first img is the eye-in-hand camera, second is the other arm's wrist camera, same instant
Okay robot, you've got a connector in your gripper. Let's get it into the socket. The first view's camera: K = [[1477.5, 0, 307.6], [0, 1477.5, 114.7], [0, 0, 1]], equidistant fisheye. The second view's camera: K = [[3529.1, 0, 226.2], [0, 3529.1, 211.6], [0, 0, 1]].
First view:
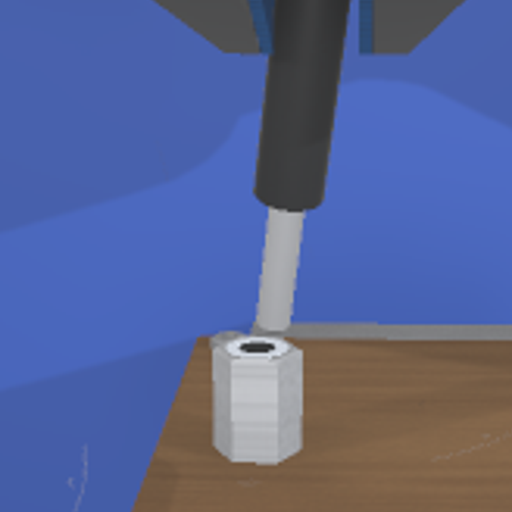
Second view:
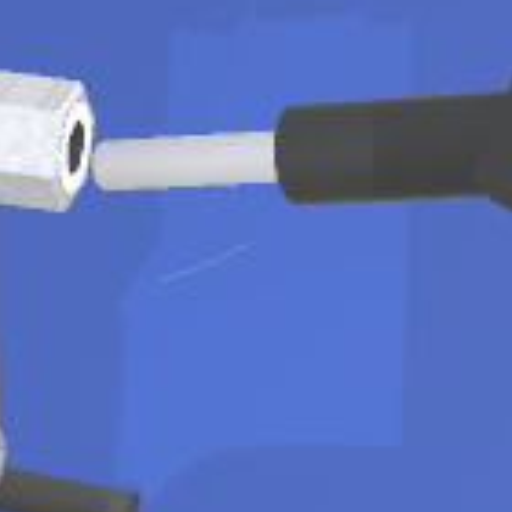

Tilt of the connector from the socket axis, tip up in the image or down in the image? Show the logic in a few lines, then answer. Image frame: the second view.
Tip at (99, 166)
30 mm back along its center line: (436, 147)
If it were straight, that would be at (462, 216)
The difference has a component of 64.8 px up in the image
At about 12.94 px/mm, that's 64.8 / 12.94 = 5.0 mm
Its back end leans asin(5.0 / 30) = 10° that way, so its tip points down in the image
Answer: down
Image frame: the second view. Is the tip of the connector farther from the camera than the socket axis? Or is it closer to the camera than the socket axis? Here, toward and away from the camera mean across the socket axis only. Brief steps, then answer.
The second view: tip at (99, 166), socket at (75, 147)
The first view: tip at (272, 326), socket at (257, 347)
Let g be the gap along the axis, d the offset away from the second view's camera, and s the offset downward in the second view
s ≈ 1.2 mm
In the second view it looks 2.1 mm out along the axis: 0.95 g + 0.3 d = 2.1
In the first view it looks 1.8 mm across the axis (right is positive): -0.81 d + 0.58 s = 1.8
Solving: g = 2.6 mm, d = -1.4 mm
Answer: closer
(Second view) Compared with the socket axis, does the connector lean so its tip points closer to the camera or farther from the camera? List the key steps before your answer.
If it were straight, the connector would be seen about 73° from end-on
It's seen about 59° from end-on
Its back end leans 73 - 59 = 14° closer to the camera, so its tip points farther from the camera
Answer: farther
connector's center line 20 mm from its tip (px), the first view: (290, 178)
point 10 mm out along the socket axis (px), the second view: (193, 163)
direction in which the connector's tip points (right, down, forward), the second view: [-0.88, 0.04, 0.48]
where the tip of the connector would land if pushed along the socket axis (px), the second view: (68, 161)
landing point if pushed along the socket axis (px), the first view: (272, 347)
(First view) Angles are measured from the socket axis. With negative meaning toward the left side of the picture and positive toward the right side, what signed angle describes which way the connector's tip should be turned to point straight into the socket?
+6°
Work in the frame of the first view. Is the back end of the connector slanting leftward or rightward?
It slants rightward.
